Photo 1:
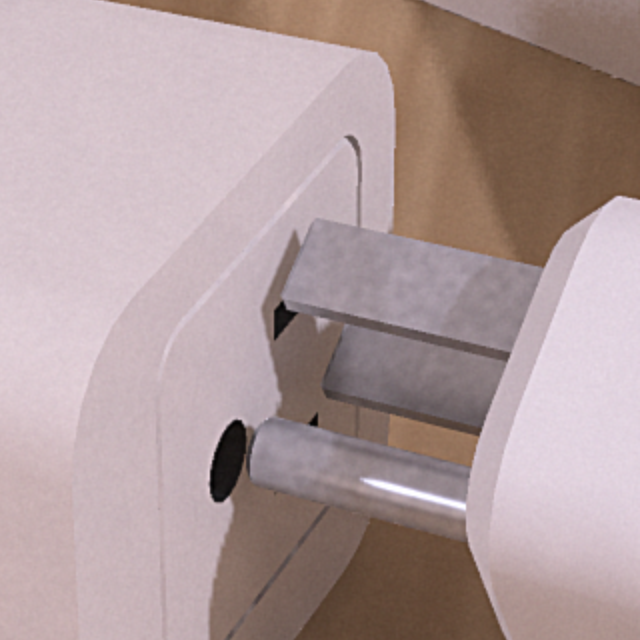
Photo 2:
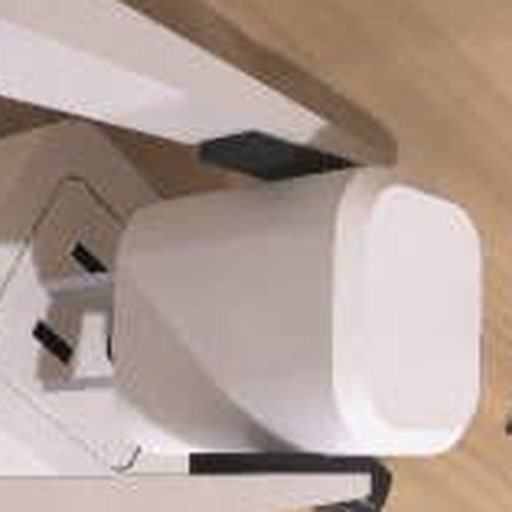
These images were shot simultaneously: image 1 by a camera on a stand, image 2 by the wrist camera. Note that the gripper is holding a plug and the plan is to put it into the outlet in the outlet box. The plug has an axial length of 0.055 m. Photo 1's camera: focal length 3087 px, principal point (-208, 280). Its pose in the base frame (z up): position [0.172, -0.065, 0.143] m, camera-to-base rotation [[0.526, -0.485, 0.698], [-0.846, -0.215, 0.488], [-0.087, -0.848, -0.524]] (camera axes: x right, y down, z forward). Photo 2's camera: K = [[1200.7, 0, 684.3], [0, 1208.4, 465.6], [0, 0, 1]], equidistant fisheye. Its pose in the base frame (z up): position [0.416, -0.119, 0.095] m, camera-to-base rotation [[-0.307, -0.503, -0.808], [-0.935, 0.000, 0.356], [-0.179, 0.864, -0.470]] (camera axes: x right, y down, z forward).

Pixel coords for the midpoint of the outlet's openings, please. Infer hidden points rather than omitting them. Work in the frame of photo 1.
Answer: (265, 415)
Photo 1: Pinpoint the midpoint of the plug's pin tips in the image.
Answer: (289, 373)
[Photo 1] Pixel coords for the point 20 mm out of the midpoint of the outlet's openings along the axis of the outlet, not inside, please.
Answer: (550, 489)
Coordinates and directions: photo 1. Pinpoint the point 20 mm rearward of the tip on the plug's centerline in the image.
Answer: (578, 445)
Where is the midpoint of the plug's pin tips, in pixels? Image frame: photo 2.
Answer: (89, 341)
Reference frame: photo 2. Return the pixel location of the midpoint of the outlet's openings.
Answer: (95, 324)
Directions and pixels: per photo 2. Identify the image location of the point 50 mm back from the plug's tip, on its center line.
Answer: (388, 314)
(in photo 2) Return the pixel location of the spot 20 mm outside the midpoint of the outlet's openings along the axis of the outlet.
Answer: (198, 313)
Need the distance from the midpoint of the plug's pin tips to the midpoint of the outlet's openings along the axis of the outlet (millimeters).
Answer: 1.4 mm
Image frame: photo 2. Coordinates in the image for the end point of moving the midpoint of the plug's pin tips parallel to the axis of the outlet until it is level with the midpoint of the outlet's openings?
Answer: (82, 342)
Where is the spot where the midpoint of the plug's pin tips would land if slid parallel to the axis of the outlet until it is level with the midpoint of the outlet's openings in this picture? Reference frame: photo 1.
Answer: (269, 368)
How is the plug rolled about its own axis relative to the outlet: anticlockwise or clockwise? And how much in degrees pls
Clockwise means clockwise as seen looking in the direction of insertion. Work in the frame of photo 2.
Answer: Anticlockwise, 30 degrees
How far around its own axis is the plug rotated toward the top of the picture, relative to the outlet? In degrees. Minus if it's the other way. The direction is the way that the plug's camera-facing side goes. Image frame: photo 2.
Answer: -30
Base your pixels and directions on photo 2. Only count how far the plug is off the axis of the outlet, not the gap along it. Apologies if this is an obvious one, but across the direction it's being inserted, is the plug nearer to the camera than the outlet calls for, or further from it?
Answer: nearer
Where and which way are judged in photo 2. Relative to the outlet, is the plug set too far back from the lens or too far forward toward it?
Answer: Too far forward toward the lens, 2.7 mm.
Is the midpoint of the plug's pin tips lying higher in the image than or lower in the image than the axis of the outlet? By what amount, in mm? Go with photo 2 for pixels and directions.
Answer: Lower, 2.1 mm
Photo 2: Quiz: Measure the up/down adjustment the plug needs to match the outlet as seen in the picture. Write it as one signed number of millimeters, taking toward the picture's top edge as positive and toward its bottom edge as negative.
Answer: +2.1 mm
